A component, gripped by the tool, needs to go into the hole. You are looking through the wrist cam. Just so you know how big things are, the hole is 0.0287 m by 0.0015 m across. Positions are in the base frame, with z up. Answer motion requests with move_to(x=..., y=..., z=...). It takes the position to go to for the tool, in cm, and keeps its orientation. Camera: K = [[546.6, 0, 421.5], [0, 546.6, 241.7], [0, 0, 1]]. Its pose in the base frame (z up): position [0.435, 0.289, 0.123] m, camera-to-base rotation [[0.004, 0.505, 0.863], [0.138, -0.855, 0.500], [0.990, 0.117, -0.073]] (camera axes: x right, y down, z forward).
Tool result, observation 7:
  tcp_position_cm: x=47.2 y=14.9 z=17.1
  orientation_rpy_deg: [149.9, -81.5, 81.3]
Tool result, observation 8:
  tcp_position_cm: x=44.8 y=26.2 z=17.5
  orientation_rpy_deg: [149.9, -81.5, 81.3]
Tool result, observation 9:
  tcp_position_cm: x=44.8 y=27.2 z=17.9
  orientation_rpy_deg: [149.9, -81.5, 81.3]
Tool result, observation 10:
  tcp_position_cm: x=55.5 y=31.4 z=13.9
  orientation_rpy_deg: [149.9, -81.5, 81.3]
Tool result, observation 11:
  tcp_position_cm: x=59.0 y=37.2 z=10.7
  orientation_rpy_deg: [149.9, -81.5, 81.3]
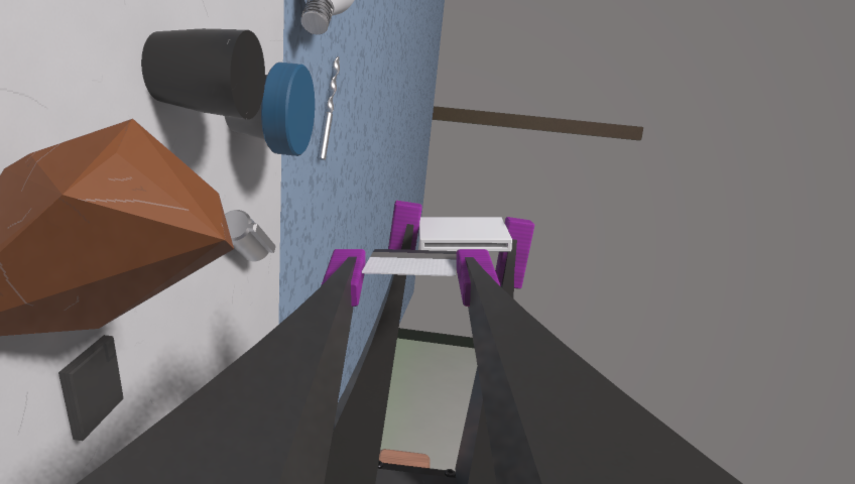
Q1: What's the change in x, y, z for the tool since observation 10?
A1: x=3.5 y=5.8 z=-3.2
